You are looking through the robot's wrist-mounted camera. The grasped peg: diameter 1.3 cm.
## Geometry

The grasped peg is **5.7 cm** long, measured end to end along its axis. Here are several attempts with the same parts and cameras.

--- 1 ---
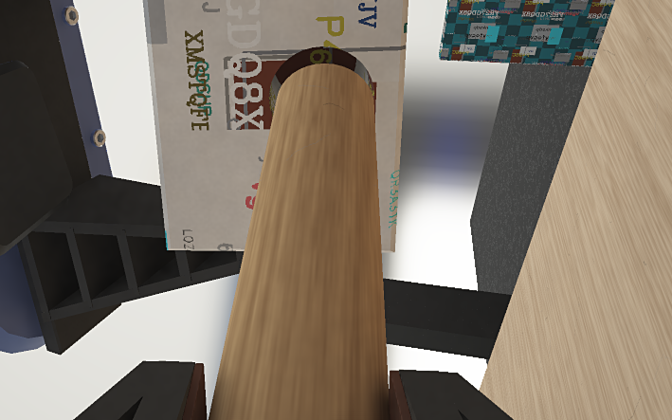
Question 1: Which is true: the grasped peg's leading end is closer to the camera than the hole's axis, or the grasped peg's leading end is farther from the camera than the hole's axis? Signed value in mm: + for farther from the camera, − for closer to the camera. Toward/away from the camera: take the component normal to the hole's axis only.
-2

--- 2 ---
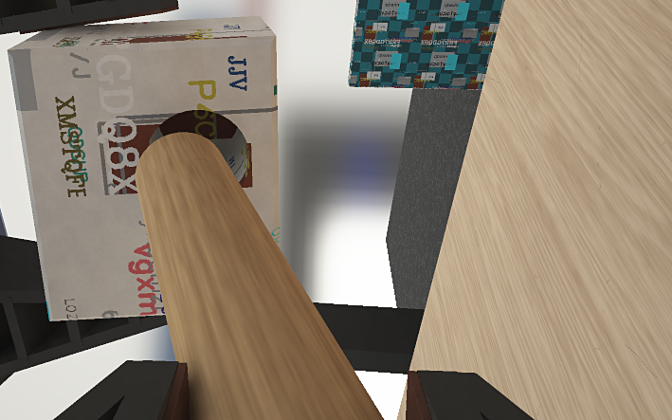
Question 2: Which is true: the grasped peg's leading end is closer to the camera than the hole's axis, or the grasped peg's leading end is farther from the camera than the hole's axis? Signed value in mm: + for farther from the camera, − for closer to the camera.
1

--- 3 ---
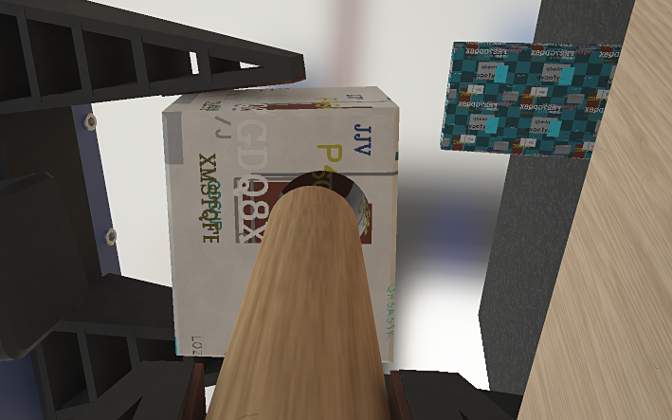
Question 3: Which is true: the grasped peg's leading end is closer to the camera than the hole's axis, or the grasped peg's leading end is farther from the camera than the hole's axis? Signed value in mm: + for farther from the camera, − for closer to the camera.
-2

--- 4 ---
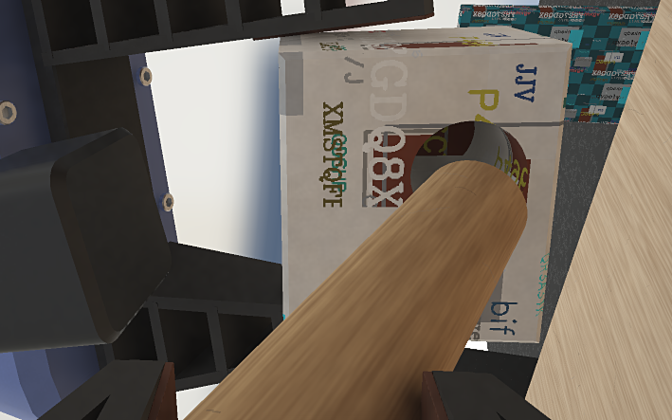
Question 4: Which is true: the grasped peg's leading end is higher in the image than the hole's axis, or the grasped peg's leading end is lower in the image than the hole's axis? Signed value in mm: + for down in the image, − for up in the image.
2

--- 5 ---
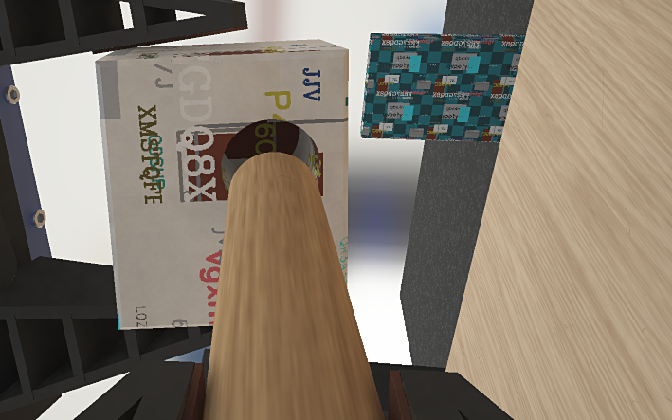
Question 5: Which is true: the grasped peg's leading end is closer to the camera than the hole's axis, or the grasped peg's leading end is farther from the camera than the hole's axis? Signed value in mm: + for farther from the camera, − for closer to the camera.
2

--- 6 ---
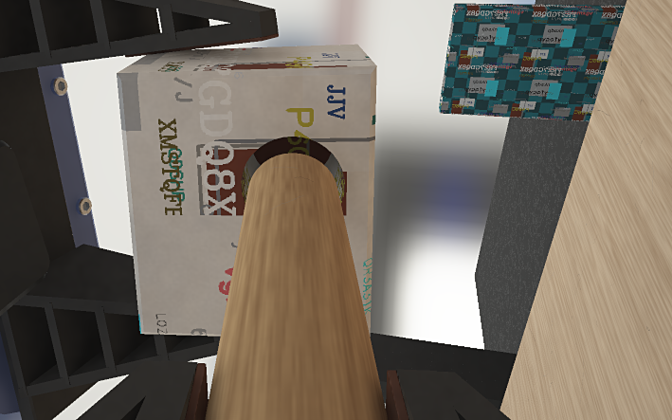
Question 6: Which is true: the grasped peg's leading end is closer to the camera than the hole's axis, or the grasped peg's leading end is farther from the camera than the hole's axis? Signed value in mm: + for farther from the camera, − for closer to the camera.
0

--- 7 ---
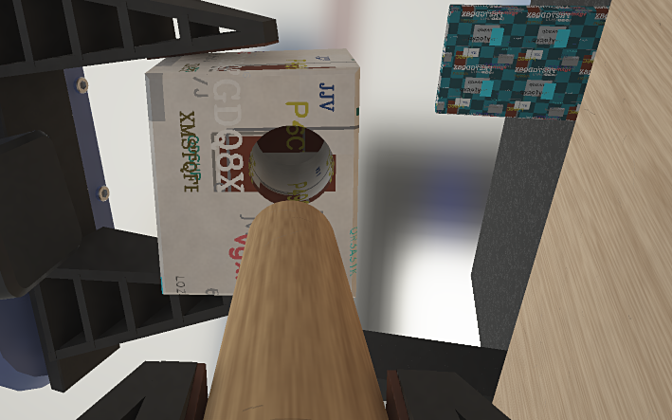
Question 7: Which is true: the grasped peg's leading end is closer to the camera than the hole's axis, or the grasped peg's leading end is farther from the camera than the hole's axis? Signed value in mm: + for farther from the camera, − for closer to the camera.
4

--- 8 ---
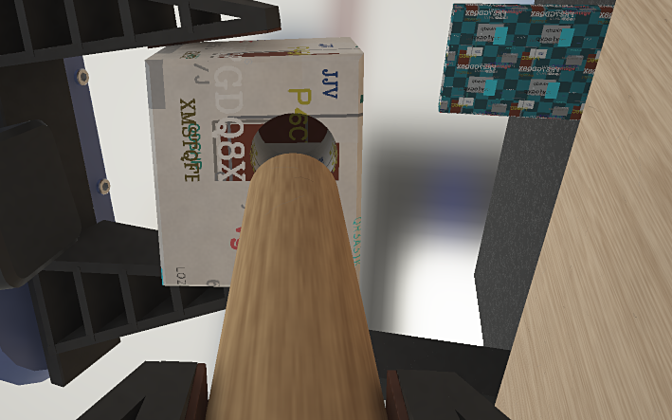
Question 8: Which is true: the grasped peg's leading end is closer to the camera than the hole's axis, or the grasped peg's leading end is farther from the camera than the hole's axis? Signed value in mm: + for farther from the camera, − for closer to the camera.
-1
